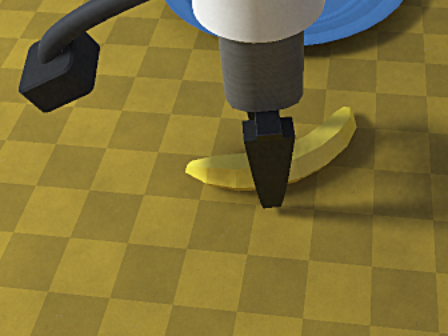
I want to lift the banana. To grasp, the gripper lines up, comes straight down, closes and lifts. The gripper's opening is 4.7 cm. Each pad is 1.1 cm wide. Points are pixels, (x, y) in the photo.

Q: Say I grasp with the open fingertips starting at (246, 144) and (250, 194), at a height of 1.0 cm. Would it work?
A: Yes
